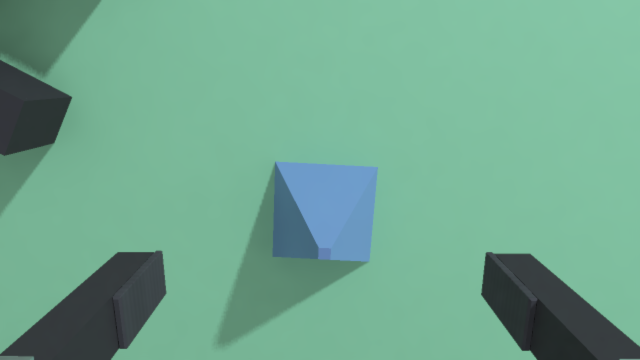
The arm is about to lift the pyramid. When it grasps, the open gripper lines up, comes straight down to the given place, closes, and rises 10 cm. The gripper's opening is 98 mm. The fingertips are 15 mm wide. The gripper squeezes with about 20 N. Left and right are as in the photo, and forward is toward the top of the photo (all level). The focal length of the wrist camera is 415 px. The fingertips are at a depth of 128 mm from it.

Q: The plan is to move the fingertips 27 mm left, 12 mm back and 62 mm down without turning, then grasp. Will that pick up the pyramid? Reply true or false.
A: true

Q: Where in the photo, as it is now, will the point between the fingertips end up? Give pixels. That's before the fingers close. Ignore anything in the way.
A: (263, 233)
